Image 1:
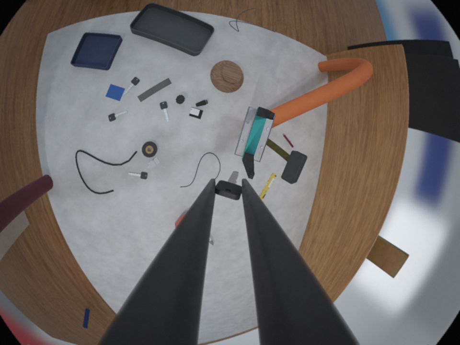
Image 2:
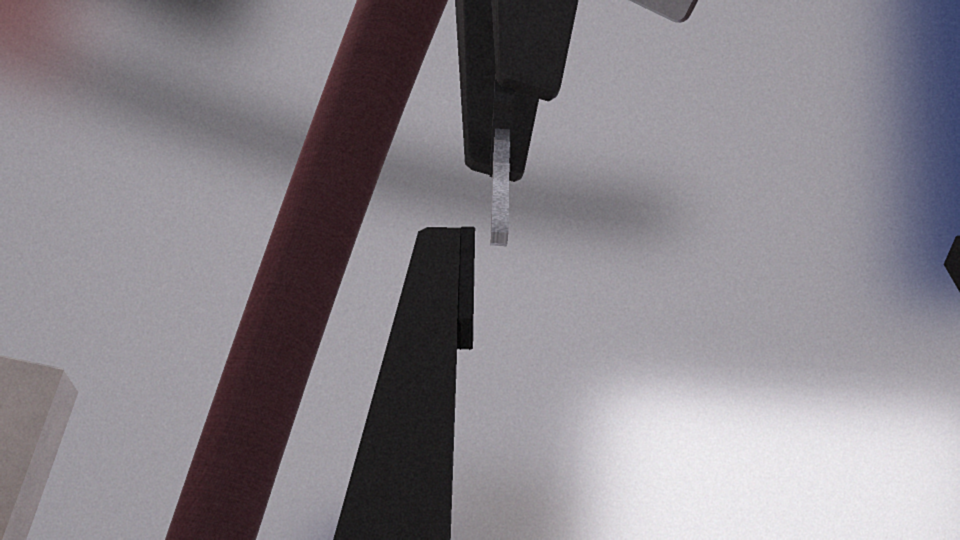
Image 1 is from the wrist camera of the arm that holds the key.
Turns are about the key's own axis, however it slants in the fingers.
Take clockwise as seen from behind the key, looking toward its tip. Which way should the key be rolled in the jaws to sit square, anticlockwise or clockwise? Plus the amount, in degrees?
Anticlockwise, 15°
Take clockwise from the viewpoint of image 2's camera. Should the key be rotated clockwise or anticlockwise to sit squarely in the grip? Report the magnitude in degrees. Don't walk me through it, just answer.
Clockwise, 15°
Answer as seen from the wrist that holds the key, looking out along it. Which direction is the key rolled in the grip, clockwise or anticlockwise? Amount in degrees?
Clockwise, 15°
